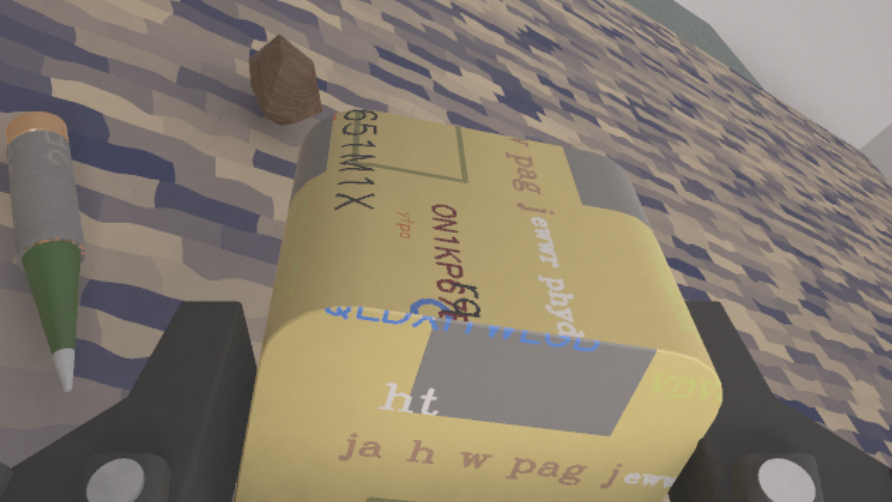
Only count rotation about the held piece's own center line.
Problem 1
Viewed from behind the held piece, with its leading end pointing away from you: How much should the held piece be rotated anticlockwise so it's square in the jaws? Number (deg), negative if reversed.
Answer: 14.5
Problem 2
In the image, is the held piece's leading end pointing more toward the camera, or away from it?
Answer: away
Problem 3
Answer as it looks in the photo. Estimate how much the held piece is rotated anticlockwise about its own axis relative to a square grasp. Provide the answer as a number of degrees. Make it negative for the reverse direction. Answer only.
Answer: -14.5
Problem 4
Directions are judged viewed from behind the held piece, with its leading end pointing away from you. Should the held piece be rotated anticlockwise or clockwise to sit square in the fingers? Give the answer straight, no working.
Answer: anticlockwise
